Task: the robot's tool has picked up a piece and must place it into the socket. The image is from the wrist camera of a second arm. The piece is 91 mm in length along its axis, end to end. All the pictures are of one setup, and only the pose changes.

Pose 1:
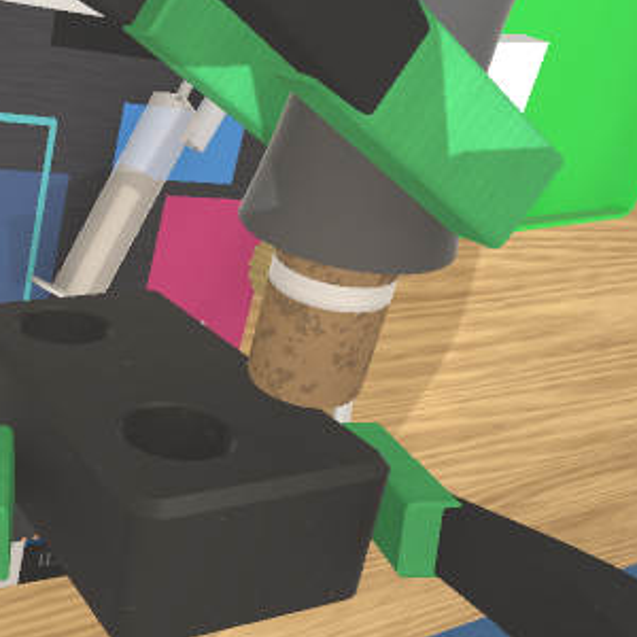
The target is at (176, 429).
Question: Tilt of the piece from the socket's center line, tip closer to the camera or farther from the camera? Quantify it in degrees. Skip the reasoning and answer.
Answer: Farther, 5°

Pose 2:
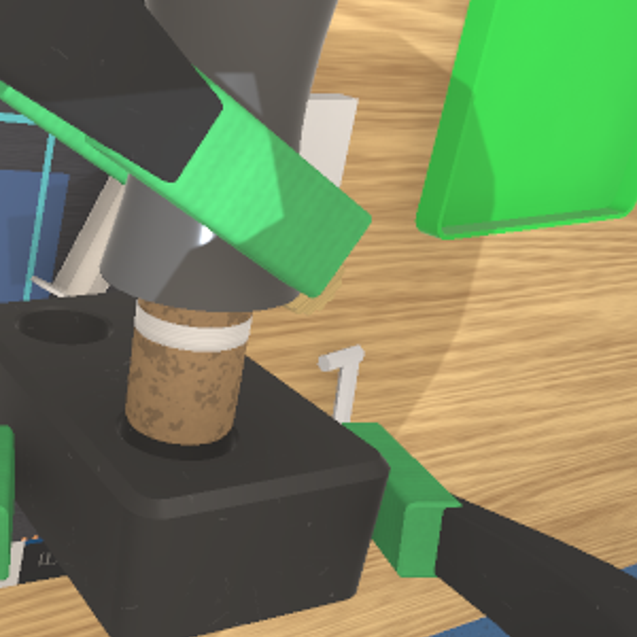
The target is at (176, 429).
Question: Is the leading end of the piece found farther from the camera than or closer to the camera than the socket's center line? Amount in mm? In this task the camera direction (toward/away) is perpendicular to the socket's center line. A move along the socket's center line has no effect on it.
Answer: 0.0 mm
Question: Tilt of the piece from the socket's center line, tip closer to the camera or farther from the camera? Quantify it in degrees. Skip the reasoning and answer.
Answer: 0°

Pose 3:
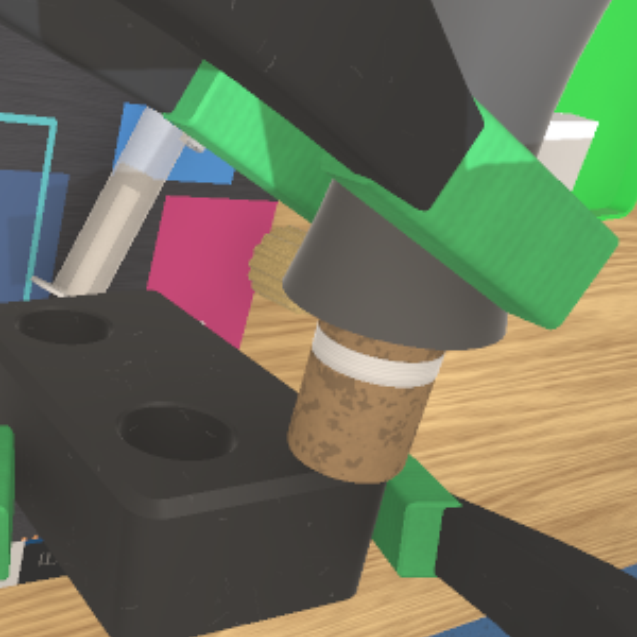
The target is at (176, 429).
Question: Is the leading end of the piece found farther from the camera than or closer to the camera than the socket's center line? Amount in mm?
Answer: Closer, 4.4 mm
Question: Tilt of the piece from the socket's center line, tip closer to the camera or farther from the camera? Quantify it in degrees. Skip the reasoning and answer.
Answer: Farther, 1°

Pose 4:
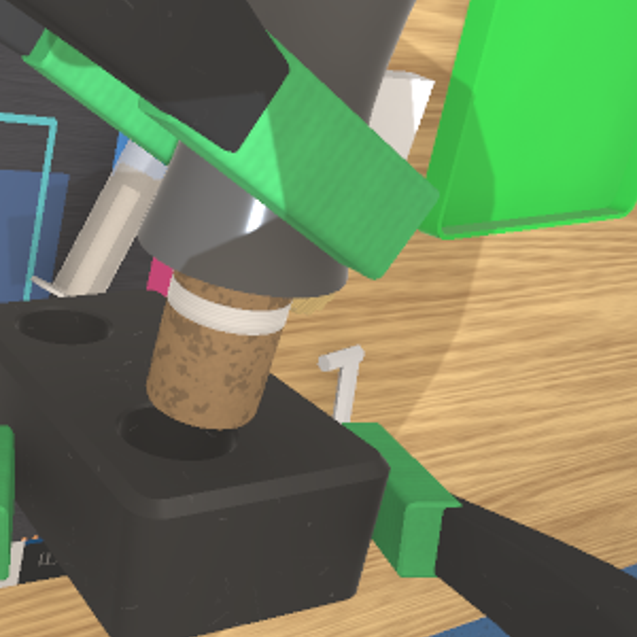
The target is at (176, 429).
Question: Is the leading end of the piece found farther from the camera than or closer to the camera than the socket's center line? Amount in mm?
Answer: Closer, 3.6 mm
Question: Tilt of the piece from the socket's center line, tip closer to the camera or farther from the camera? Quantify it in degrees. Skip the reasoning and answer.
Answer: Farther, 2°

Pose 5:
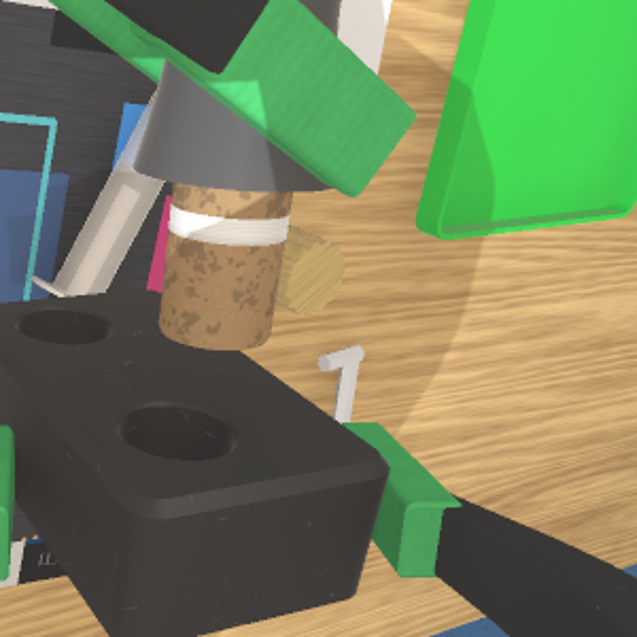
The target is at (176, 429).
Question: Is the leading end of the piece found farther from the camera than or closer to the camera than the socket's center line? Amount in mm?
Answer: Farther, 3.3 mm
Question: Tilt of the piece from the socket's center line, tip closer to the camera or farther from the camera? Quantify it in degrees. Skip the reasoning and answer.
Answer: Closer, 5°

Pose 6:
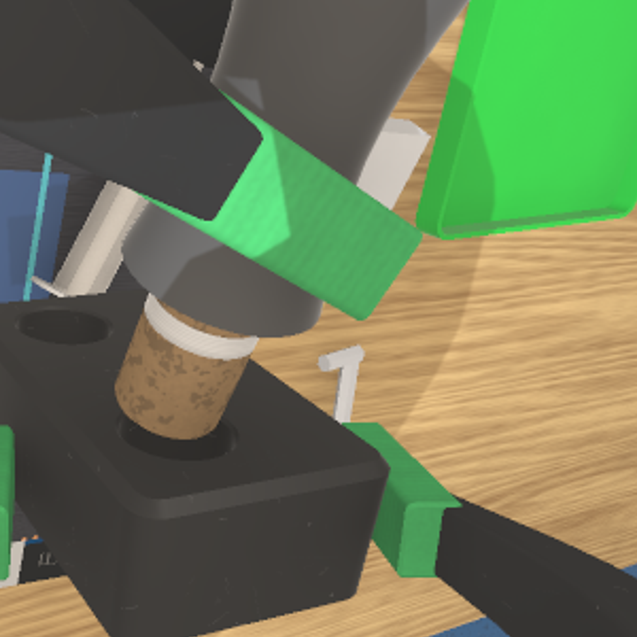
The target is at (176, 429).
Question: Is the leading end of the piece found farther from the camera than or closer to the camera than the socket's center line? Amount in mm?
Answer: Closer, 1.4 mm
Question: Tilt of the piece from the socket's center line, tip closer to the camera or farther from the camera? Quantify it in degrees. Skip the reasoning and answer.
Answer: Farther, 9°

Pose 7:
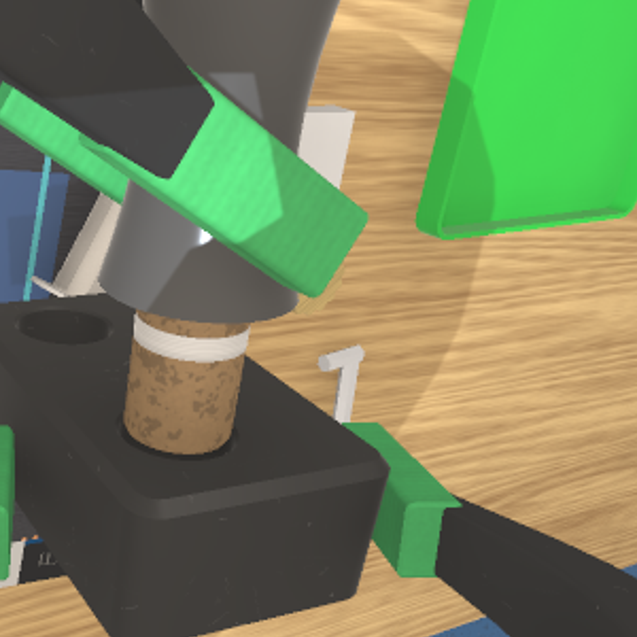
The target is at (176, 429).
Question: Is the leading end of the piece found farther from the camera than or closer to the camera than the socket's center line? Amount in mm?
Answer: 0.0 mm
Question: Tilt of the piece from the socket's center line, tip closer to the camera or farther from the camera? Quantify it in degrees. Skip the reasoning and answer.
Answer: 0°
